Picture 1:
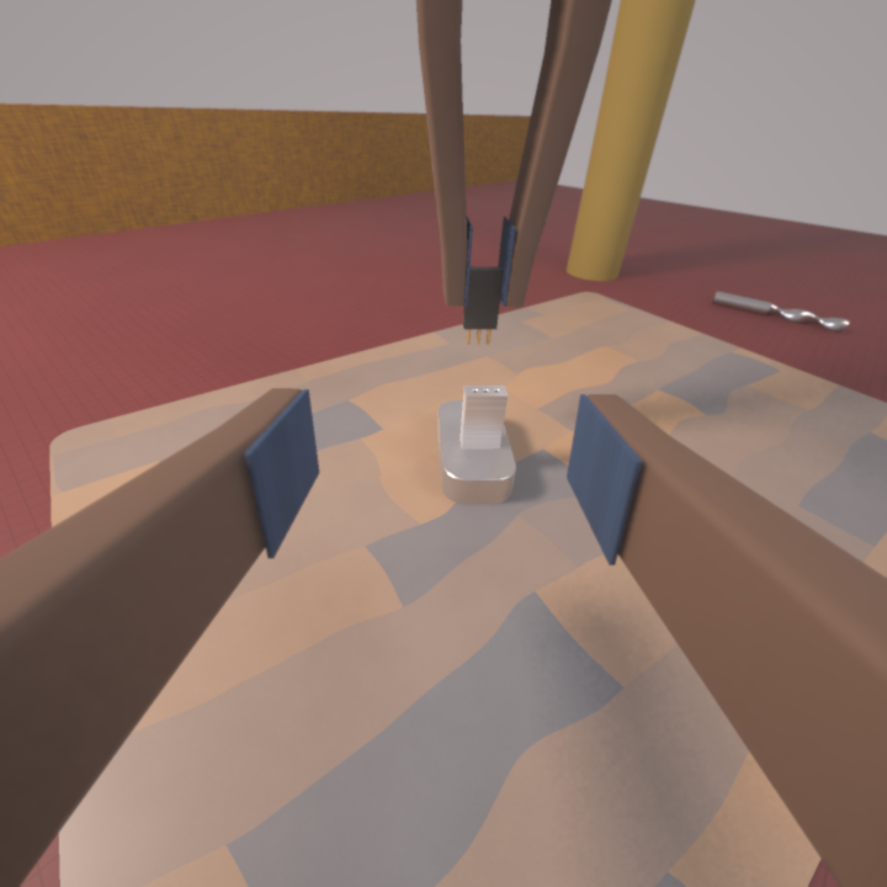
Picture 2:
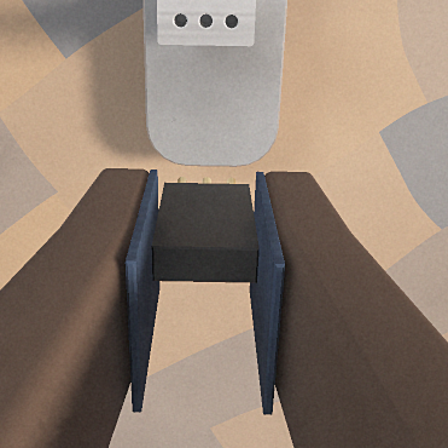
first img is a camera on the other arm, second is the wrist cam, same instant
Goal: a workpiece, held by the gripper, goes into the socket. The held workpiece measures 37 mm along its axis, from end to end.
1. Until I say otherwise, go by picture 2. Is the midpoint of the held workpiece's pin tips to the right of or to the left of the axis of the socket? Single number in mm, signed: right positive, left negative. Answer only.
0.2

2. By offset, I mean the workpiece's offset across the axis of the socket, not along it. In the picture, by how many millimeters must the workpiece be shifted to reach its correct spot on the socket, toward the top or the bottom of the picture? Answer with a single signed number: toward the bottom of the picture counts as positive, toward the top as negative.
-30.4 mm

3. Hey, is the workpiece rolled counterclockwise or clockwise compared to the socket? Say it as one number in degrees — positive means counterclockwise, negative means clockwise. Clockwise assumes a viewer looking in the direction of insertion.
0.0

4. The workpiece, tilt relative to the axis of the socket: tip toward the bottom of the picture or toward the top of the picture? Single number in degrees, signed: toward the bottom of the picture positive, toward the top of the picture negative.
-0.8

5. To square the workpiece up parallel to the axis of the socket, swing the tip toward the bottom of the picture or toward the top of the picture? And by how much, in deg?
0.8 deg down
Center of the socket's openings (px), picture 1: [485, 390]
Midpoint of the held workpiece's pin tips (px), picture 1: [477, 343]
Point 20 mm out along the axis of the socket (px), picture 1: [490, 351]
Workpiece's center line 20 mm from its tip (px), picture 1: [481, 304]
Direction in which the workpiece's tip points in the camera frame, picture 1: [-0.04, 0.79, 0.62]
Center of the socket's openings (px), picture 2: [206, 21]
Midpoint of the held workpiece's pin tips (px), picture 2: [206, 181]
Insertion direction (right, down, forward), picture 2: [0.01, -0.43, 0.90]
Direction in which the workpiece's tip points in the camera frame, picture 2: [0.01, -0.44, 0.90]
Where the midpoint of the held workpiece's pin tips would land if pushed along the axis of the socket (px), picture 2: [206, 168]
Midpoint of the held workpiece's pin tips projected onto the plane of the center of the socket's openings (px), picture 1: [476, 359]
